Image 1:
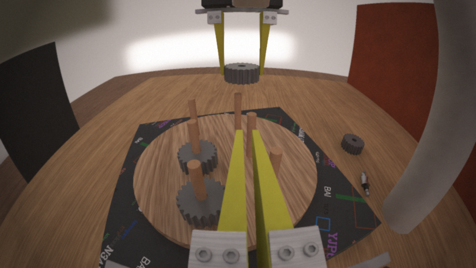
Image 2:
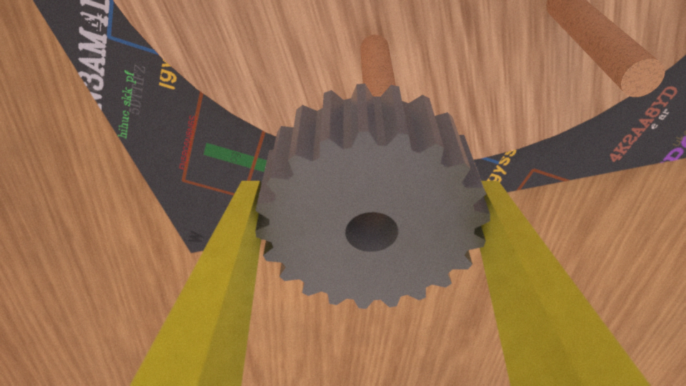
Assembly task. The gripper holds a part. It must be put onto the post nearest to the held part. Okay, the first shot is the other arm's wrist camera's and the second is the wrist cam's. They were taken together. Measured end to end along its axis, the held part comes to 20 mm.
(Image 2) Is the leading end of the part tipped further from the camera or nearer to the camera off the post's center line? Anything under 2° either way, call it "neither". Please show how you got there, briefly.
If it were straight, the part would be seen about 37° from end-on
It's seen about 36° from end-on
Its tail end leans 37 - 36 = 1° nearer to the camera, so its leading end points further from the camera
So: neither

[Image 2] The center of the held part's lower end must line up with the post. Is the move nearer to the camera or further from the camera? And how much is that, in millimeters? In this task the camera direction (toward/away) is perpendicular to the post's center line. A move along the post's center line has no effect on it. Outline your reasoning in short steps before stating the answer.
Image 2: leading end at (368, 177), post at (385, 134)
Image 1: leading end at (241, 79), post at (237, 93)
Let g be the gap along the axis, d the offset away from image 2's camera, and s the offset to the right in image 2
s ≈ -5.6 mm
In image 2 it looks 9.8 mm out along the axis: 0.53 g + 0.85 d + 0.03 s = 9.8
In image 1 it looks 20.5 mm out along the axis: 0.94 g + 0.35 d - 0.04 s = 20.5
Solving: g = 22.4 mm, d = -2.2 mm
So: Further, 2.2 mm

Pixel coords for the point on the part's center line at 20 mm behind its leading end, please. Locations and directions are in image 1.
(241, 66)

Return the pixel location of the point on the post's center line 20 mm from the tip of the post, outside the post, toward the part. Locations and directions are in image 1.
(237, 80)

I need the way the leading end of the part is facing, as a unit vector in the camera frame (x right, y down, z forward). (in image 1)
[0.00, 0.82, 0.57]

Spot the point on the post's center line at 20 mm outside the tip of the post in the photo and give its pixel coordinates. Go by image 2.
(390, 176)

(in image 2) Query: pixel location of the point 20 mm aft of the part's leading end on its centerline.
(371, 231)

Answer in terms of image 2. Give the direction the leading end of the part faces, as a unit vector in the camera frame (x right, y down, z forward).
[0.00, -0.61, 0.79]

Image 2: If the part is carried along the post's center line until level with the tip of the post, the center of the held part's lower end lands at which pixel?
(365, 129)

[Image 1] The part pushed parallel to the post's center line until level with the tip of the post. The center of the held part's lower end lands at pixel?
(241, 94)
